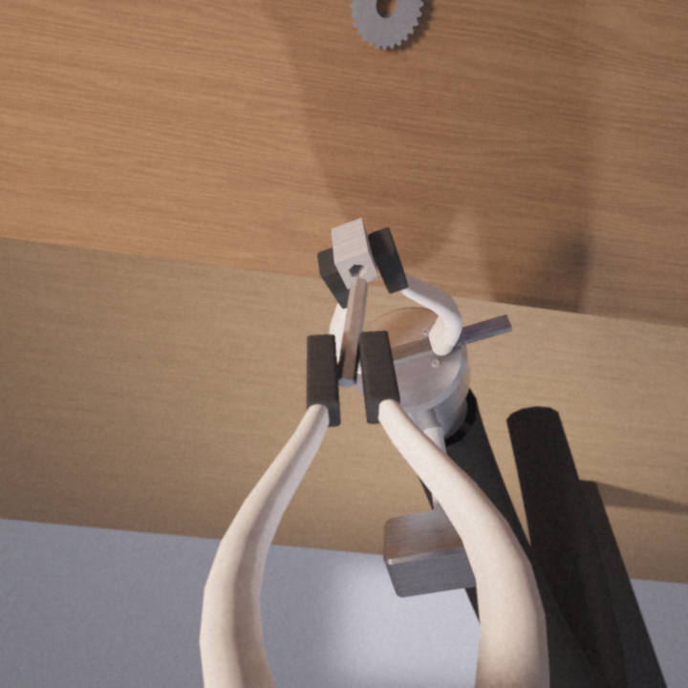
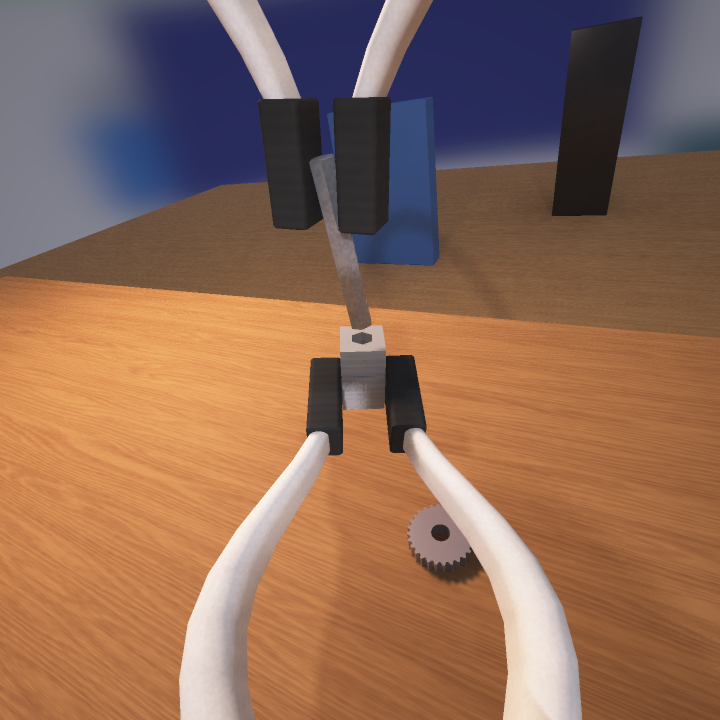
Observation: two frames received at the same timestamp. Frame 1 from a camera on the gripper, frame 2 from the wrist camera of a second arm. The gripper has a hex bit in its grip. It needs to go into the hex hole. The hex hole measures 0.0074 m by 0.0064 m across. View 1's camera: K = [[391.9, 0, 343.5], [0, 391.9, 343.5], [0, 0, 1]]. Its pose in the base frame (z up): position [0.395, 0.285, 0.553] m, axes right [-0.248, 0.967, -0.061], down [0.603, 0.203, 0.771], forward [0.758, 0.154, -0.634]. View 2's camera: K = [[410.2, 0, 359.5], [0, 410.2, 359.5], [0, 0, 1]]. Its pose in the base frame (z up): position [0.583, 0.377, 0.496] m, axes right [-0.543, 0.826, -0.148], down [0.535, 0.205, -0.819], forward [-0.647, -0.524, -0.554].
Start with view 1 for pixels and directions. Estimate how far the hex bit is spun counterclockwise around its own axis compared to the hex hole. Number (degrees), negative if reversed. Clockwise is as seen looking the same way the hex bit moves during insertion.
-0.9
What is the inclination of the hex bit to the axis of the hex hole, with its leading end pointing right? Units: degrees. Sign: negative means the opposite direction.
11.4
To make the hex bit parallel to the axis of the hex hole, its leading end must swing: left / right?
Left
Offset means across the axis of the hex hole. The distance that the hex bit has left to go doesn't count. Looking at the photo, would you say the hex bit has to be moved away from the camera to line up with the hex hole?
No
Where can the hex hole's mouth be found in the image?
[357, 271]
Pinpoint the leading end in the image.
[359, 283]
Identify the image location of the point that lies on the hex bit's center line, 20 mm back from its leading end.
[354, 320]
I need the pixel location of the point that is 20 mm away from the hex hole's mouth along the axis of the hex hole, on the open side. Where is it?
[362, 305]
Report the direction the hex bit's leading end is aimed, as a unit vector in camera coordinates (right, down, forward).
[0.12, -0.78, 0.62]
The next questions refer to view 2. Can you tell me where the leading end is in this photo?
[361, 325]
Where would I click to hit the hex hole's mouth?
[362, 338]
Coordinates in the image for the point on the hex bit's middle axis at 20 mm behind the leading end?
[346, 263]
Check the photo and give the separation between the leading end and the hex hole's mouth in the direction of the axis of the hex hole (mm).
5.6
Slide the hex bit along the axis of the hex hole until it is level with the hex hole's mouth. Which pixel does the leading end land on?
[362, 340]
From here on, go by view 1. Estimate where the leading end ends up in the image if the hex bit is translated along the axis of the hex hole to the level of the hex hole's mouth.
[358, 273]
